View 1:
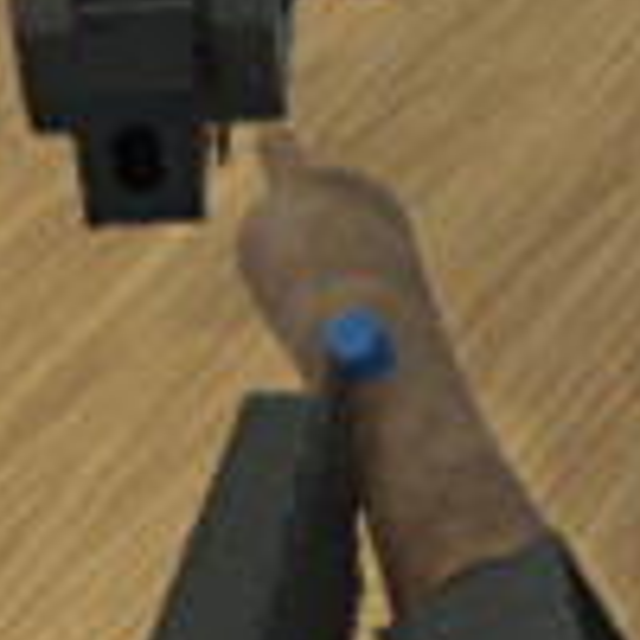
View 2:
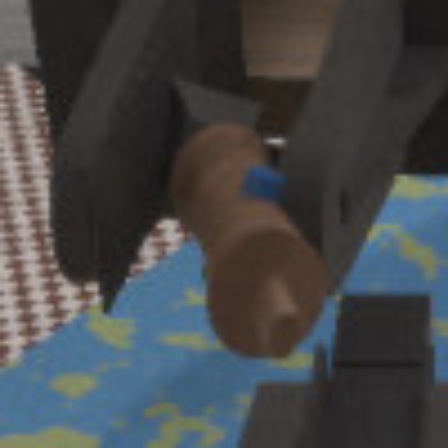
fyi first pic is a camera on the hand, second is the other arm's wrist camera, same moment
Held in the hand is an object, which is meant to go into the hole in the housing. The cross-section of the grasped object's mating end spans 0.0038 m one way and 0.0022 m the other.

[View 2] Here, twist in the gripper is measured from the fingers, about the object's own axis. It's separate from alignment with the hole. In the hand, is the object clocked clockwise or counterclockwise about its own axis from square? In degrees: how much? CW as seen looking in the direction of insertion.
Counterclockwise, 20.2 degrees
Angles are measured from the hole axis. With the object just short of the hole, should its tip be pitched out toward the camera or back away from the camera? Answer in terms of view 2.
Back away from the camera
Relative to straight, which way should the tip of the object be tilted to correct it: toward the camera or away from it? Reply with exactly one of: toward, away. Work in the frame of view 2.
away
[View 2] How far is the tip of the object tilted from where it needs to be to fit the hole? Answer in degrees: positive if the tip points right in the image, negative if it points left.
+12.8°
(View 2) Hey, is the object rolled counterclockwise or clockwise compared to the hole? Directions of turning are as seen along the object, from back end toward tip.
Counterclockwise
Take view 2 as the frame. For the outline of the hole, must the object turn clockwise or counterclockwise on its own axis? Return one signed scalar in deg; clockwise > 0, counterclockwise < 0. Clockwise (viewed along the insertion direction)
22.2
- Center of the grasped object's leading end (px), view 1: (281, 154)
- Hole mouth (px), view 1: (137, 160)
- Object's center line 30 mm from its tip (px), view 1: (452, 527)
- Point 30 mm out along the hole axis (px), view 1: (108, 495)
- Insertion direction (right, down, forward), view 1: [-0.11, -0.58, 0.81]
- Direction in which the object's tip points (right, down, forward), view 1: [-0.35, -0.64, 0.69]
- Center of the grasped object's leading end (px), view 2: (283, 336)
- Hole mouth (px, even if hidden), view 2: (387, 342)
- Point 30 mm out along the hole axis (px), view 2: (405, 166)
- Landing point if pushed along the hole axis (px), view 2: (283, 340)
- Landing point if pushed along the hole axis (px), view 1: (281, 148)
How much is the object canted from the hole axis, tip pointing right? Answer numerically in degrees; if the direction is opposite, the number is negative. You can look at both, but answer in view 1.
-15.1
